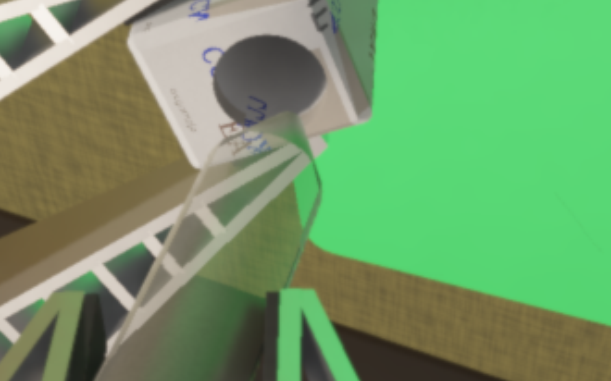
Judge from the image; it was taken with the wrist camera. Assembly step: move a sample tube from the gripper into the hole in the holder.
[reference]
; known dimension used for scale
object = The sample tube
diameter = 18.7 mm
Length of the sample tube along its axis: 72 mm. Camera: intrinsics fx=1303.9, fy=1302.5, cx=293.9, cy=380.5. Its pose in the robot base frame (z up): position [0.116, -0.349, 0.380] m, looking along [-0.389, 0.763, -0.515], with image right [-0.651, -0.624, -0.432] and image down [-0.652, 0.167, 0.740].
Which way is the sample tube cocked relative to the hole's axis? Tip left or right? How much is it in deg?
right, 10 degrees
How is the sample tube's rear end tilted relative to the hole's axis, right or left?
left
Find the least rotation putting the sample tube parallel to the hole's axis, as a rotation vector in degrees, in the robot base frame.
[7, -7, -2]
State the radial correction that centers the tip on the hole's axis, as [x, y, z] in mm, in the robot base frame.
[2.9, 2.4, 1.4]
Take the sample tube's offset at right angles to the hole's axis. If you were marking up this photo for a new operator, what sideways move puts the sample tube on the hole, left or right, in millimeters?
Left, 4 mm
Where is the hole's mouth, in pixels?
(269, 85)
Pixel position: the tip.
(289, 123)
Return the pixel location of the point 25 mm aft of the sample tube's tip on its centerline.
(249, 215)
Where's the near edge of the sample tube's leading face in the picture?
(291, 111)
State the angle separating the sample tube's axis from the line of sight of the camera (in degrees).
36 degrees
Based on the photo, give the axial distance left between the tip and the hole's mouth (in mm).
10 mm
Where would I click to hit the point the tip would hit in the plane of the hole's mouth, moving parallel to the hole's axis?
(294, 88)
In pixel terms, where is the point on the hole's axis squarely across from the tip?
(264, 121)
